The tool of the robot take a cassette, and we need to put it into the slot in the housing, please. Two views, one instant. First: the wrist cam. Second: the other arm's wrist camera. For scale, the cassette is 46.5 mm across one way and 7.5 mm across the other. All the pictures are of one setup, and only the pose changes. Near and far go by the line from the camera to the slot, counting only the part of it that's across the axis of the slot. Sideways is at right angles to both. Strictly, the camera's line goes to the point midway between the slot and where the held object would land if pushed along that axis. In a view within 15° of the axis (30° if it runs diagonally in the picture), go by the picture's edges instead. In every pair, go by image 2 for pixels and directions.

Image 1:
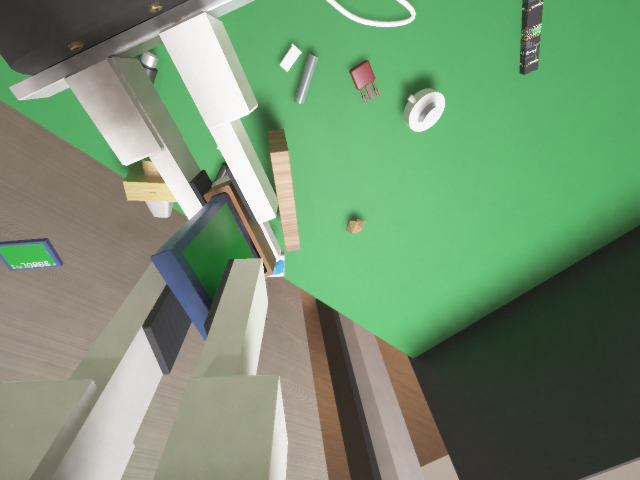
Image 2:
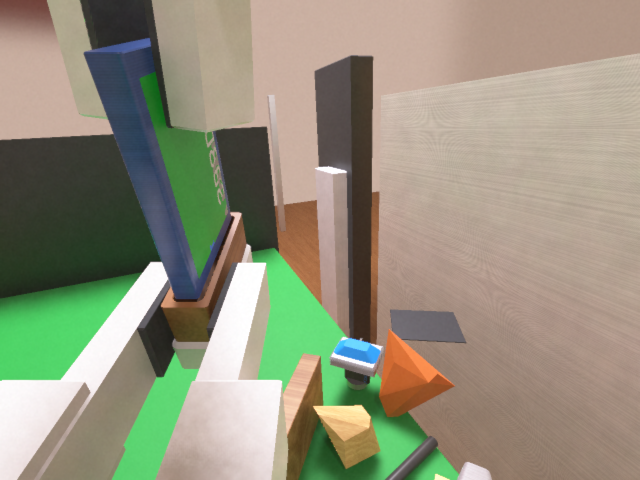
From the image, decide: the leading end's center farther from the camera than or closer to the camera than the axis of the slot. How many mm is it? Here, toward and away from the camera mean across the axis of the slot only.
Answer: Closer, 0.6 mm

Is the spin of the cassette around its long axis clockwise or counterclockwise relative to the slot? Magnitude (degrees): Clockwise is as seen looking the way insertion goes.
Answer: 0.0°

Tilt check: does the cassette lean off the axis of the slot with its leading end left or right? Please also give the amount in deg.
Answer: Left, 0.1°

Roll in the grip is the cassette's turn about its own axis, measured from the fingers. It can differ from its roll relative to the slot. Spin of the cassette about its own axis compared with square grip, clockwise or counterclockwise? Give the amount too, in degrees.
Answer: Counterclockwise, 19.9°

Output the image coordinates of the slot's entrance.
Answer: [208, 251]

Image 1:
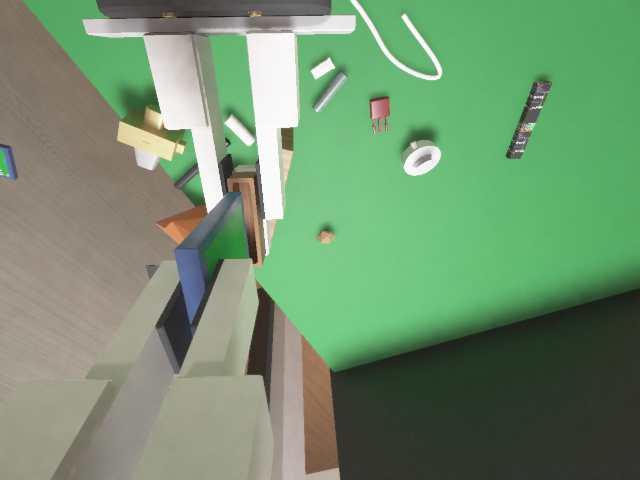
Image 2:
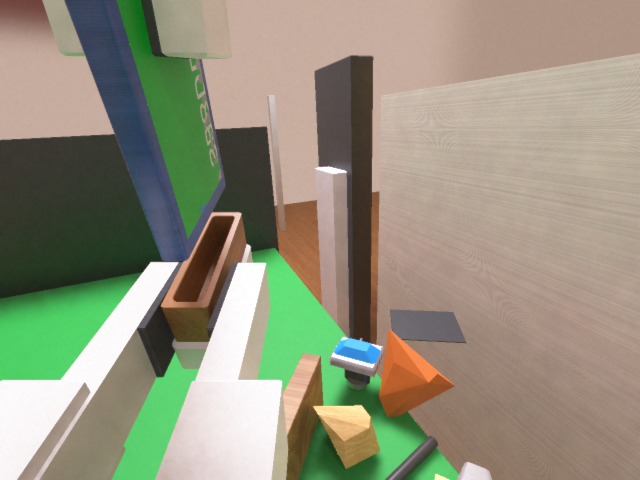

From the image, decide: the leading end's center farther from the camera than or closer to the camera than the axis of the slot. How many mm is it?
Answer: 0.0 mm

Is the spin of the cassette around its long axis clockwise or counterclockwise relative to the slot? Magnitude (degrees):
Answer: 0.0°

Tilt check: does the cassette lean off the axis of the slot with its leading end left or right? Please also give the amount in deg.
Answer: 0.0°

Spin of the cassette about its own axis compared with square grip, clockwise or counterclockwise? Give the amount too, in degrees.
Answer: 0.0°

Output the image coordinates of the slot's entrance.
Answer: [208, 251]

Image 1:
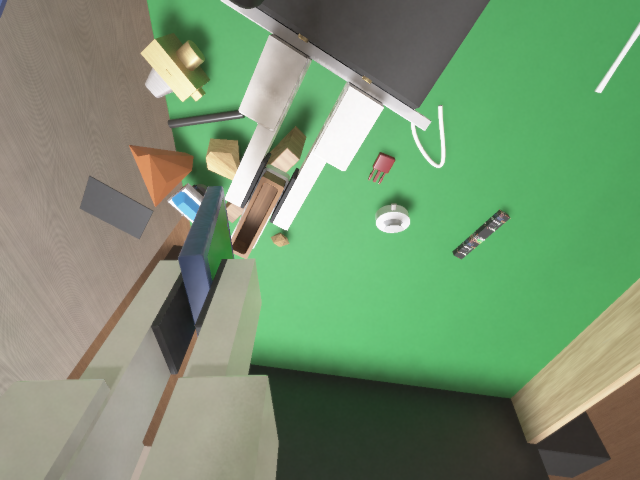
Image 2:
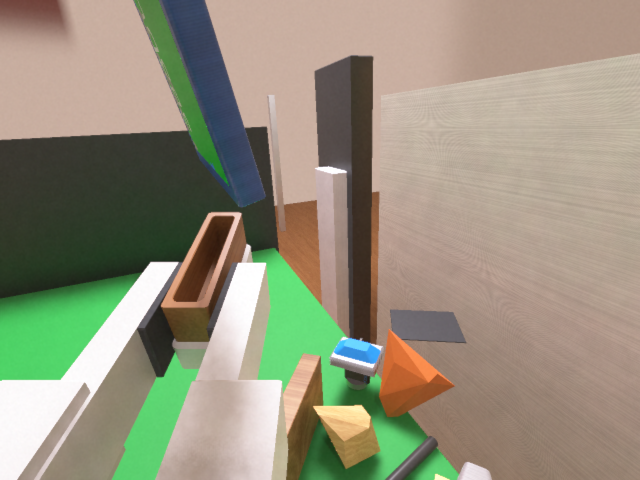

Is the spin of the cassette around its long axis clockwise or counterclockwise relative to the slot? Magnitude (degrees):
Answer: Counterclockwise, 30.2°

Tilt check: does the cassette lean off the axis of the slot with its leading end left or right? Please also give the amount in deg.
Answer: Right, 9.4°

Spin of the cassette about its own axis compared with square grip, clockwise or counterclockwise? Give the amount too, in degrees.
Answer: Clockwise, 0.4°

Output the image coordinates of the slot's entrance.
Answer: [208, 251]

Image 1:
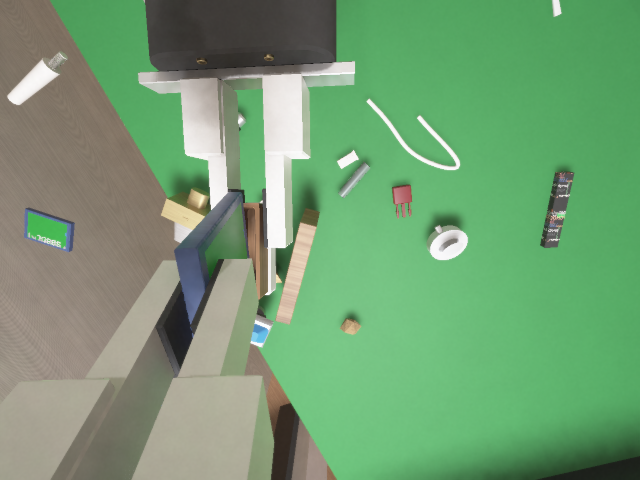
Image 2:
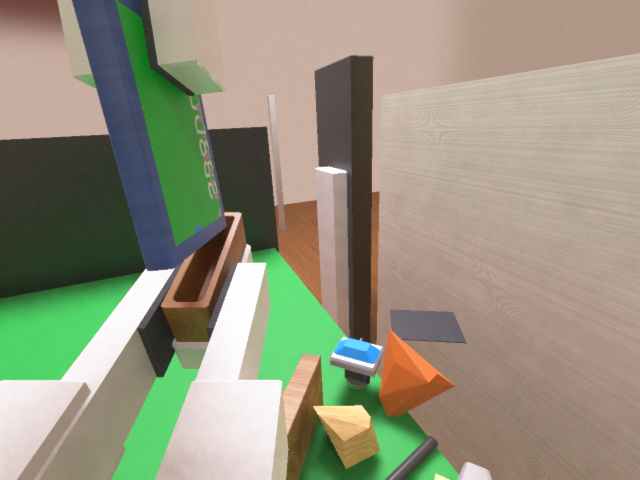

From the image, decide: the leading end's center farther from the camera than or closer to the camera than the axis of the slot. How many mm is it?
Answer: Closer, 8.3 mm

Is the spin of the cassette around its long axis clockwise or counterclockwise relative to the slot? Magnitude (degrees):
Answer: 0.0°

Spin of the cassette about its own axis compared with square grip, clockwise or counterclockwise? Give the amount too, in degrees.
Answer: 0.0°

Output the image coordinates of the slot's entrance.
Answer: [208, 251]
